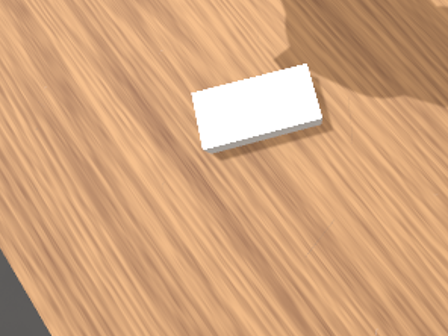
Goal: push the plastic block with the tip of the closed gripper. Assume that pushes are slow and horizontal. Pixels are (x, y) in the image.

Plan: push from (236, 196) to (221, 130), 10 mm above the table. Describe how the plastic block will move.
It slides, and turns clockwise by about 20° (seen from above).
